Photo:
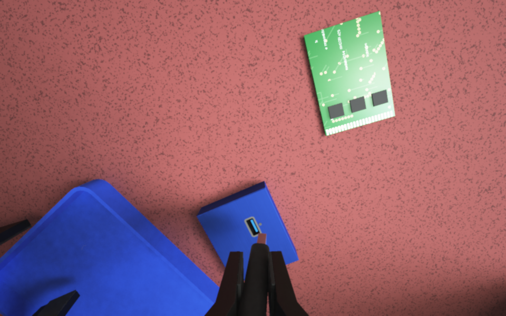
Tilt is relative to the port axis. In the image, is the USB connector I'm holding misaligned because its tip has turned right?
Yes
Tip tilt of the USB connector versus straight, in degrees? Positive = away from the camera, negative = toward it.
-3°
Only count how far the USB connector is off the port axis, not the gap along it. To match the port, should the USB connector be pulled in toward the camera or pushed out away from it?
Pushed out
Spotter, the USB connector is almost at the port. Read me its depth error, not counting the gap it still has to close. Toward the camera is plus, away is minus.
+5.9 mm
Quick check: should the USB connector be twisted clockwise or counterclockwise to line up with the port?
counterclockwise
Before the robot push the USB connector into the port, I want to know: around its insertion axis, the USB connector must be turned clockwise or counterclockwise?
Counterclockwise
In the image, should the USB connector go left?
Yes
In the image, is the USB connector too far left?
No
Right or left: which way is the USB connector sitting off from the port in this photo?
right
